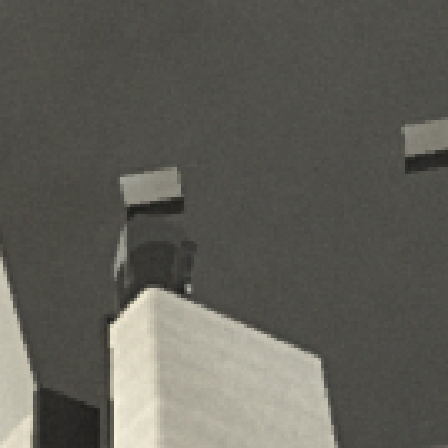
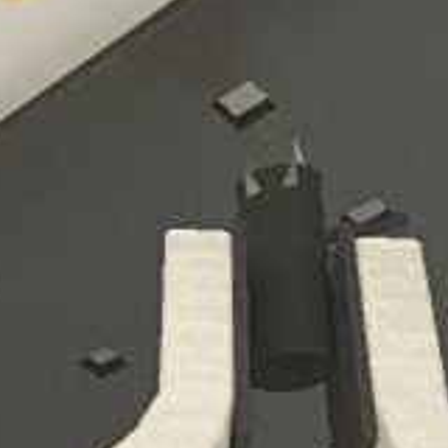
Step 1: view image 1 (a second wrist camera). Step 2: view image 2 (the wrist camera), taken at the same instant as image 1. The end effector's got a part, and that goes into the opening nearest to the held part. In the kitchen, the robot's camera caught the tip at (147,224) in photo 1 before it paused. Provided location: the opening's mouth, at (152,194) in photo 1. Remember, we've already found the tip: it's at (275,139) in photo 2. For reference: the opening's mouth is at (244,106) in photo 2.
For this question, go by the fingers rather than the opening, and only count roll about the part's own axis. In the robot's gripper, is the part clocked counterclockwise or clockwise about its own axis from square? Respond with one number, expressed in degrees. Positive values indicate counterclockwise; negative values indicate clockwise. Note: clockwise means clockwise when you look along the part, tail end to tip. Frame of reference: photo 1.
22
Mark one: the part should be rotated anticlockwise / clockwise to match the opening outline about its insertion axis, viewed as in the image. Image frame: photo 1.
anticlockwise
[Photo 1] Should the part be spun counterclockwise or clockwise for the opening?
Counterclockwise
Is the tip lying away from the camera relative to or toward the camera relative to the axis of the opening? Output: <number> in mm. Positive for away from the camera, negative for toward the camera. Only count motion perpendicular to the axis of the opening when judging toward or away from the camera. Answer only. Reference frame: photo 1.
-3.5
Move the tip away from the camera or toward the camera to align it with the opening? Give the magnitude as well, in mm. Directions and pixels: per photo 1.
Away, 3.5 mm
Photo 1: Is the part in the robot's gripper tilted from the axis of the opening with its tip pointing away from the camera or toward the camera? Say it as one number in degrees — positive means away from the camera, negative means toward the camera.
-3
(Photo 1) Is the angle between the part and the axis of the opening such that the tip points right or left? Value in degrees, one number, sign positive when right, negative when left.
5
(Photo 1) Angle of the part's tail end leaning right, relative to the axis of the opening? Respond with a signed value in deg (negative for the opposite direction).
-5
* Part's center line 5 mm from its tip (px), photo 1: (150,264)
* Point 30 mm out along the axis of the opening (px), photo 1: (200,437)
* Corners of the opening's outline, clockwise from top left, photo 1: (119,177), (178,166), (185,212), (128,222)
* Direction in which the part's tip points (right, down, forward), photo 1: [0.06, -0.66, 0.74]
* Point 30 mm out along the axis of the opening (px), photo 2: (283,329)
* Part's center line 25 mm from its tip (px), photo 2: (287,335)
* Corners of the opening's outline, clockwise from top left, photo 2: (210,105), (249,80), (278,107), (239,131)
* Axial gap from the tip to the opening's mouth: 8.3 mm
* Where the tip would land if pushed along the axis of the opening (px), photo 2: (264,85)
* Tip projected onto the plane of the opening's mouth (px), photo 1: (137,167)
